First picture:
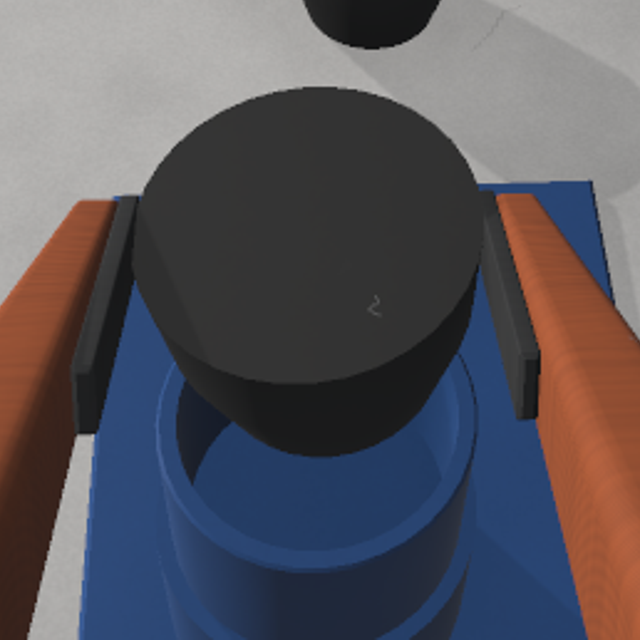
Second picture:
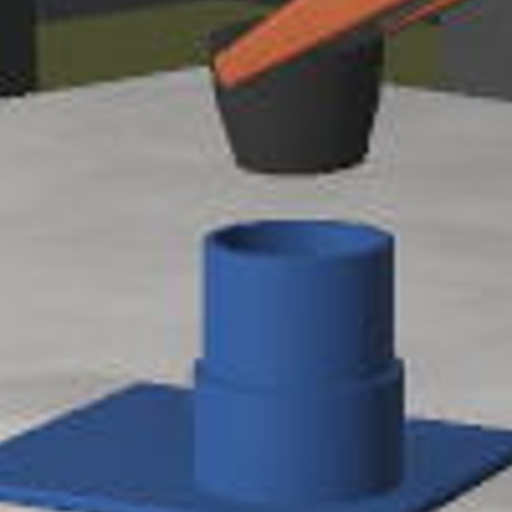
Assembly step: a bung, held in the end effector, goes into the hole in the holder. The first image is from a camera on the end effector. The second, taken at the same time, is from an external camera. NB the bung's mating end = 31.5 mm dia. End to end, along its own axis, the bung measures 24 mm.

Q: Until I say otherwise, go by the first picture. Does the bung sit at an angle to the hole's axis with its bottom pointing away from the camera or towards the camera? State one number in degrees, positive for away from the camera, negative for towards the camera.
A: +0.9

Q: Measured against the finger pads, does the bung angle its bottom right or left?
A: right

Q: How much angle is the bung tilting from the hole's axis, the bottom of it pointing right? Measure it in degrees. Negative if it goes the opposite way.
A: +5.0

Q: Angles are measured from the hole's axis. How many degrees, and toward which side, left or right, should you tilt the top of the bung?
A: 5.0 degrees, right

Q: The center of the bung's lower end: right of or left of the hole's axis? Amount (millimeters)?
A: right, 1.0 mm

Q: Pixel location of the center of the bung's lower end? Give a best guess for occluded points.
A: [328, 348]

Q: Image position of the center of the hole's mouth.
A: [319, 413]

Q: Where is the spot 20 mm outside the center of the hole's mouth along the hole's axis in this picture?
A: [319, 323]

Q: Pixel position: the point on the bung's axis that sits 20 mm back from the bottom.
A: [312, 247]

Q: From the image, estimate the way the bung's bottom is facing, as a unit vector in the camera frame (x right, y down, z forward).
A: [-0.01, 0.65, 0.76]

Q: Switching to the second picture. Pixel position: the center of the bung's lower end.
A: [300, 159]

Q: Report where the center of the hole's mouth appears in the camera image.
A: [298, 238]

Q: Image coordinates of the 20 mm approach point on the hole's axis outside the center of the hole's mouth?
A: [297, 134]

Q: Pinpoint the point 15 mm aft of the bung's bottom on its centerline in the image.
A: [297, 82]

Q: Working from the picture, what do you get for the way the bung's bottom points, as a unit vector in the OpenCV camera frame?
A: [0.03, 0.95, 0.32]

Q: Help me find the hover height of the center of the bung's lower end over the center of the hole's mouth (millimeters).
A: 15.2 mm

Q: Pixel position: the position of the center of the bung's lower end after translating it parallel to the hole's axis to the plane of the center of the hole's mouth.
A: [301, 237]

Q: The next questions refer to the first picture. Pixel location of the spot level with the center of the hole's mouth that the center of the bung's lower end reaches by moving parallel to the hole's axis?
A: [327, 414]
